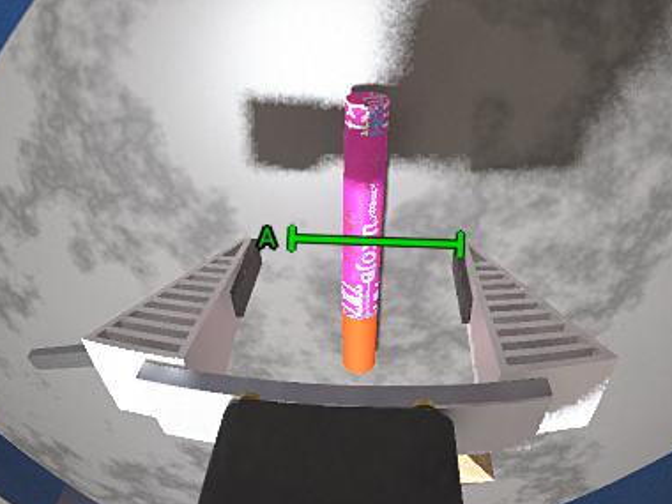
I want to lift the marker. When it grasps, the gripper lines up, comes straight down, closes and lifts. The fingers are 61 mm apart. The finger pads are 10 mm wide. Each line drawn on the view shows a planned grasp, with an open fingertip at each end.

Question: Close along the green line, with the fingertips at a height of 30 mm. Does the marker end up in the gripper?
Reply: No
